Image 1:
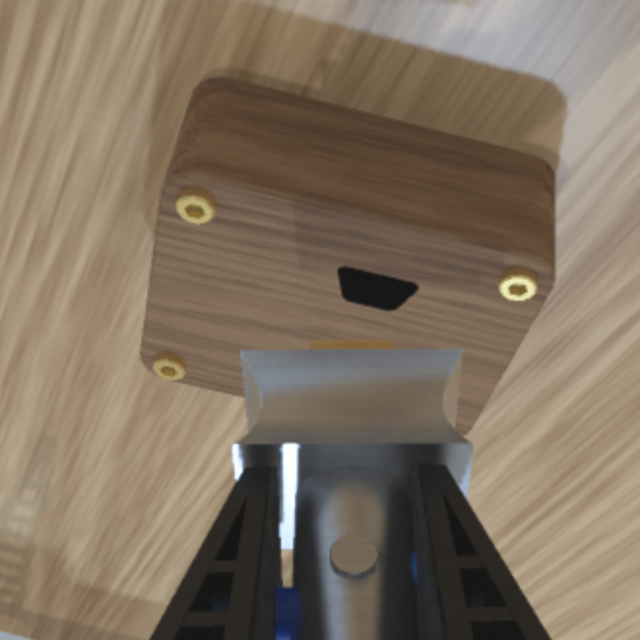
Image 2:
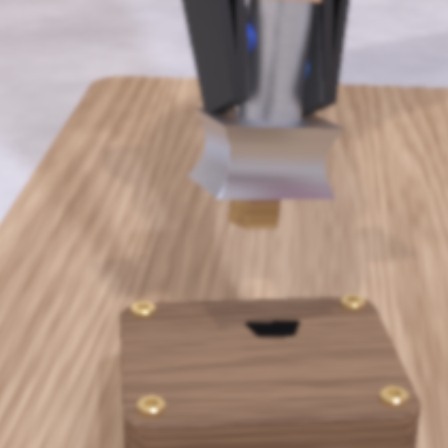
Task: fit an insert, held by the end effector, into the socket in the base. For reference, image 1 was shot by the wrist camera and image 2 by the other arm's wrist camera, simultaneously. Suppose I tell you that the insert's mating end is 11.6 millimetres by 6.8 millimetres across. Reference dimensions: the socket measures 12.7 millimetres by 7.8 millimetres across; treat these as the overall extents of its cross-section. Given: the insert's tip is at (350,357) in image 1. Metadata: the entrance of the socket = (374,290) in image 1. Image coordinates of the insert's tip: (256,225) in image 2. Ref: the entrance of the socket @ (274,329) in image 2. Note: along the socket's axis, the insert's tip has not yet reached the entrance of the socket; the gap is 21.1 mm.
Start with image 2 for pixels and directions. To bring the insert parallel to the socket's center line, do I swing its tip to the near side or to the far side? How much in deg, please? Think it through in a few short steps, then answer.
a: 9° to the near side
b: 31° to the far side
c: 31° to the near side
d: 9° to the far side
Tip at (256,225)
30 mm back along its center line: (271,88)
If it were straight, that would be at (261,92)
The difference has a component of 6.6 px to the far side
At about 1.44 px/mm, that's 6.6 / 1.44 = 4.6 mm
Its tail end leans asin(4.6 / 30) = 9° that way, so its tip points to the near side
Answer: d
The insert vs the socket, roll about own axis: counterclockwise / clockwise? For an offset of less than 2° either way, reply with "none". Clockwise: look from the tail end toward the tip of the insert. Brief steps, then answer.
Across its tip, its midline runs from (233,225) to (279,225)
Matched to the socket, that would run from (232,223) to (281,226)
So it's rolled about 13° counterclockwise
Answer: Counterclockwise
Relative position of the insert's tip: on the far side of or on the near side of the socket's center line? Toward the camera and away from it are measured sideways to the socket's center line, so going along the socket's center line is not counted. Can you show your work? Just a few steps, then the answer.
Image 2: tip at (256,225), socket at (274,329)
Image 1: tip at (350,357), socket at (374,290)
Let g be the gap along the axis, d the offset away from image 2's camera, and s the offset to the right in image 2
s ≈ -4.7 mm
In image 2 it looks 22.6 mm out along the axis: 0.87 g + 0.49 d + 0.01 s = 22.6
In image 1 it looks 9.3 mm out along the axis: 0.75 g - 0.63 d + 0.2 s = 9.3
Solving: g = 21.1 mm, d = 8.8 mm
Answer: Far side
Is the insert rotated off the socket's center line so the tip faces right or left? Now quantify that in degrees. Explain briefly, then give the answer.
Tip at (256,225)
30 mm back along its center line: (271,88)
If it were straight, that would be at (261,92)
The difference has a component of 10.2 px right
At about 4.79 px/mm, that's 10.2 / 4.79 = 2.1 mm
Its tail end leans asin(2.1 / 30) = 4° that way, so its tip points left
Answer: Left, 4°
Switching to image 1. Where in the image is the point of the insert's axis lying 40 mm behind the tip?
(354,617)
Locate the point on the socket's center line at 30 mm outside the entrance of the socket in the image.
(351,454)
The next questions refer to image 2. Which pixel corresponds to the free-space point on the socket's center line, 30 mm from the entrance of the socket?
(279,204)
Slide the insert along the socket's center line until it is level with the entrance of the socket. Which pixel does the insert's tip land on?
(253,309)
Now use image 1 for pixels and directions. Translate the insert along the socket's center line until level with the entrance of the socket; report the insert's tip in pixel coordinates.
(367,244)
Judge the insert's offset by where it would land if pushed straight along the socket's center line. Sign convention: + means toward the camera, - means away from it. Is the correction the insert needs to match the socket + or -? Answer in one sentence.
The correction is -.
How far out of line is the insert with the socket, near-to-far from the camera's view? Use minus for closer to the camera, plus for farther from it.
-9.7 mm
